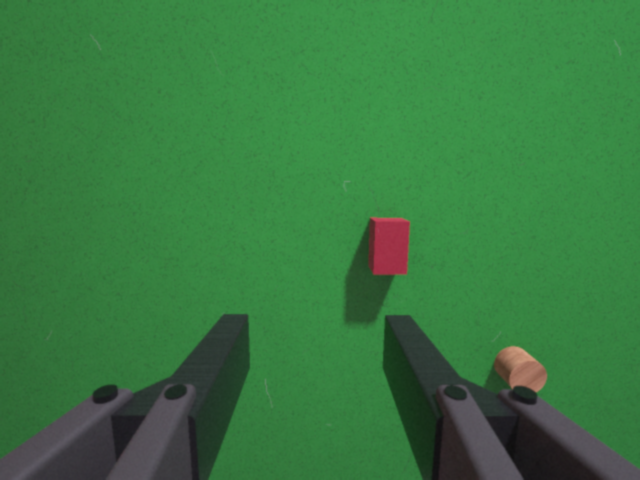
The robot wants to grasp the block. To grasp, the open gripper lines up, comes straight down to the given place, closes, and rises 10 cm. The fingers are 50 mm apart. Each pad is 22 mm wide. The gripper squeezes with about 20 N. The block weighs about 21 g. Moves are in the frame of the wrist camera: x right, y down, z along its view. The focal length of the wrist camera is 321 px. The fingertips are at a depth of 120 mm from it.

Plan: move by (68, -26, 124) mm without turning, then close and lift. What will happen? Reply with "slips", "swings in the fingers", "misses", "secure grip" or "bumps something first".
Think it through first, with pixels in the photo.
Open fingertips: (375, 255) and (440, 256)
Their height above the table: 13 mm
Way in: a finger hits the block at (376, 273).
Answer: bumps something first

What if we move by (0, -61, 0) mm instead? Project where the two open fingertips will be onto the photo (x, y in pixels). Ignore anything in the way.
(249, 178) and (383, 179)

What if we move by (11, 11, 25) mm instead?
(285, 348) and (396, 349)
